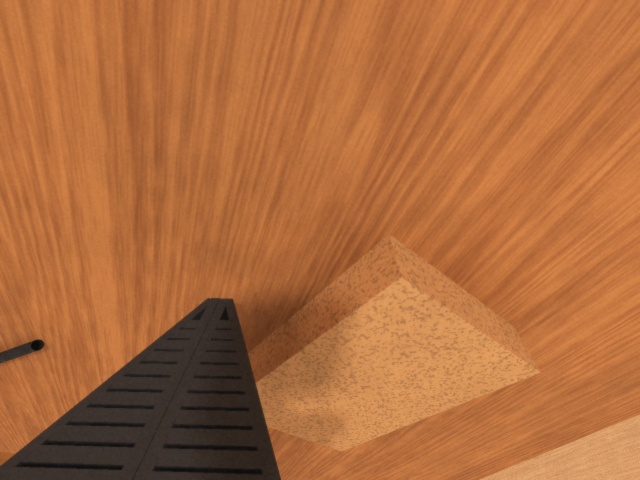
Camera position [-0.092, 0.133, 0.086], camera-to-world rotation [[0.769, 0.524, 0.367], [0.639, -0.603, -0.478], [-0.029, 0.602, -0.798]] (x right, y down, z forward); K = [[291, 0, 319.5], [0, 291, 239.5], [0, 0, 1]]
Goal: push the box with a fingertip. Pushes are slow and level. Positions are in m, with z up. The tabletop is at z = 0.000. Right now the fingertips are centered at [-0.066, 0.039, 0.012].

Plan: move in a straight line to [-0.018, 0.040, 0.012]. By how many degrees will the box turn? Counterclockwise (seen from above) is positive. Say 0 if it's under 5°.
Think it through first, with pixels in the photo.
The push goes from [222, 306] to [318, 351].
In the photo, it goes mostly right.
The center of mass is at [359, 370].
The push's line passes through the center of mass.
Pushing right, through the center of mass, slides it with almost no turn.
Answer: 0
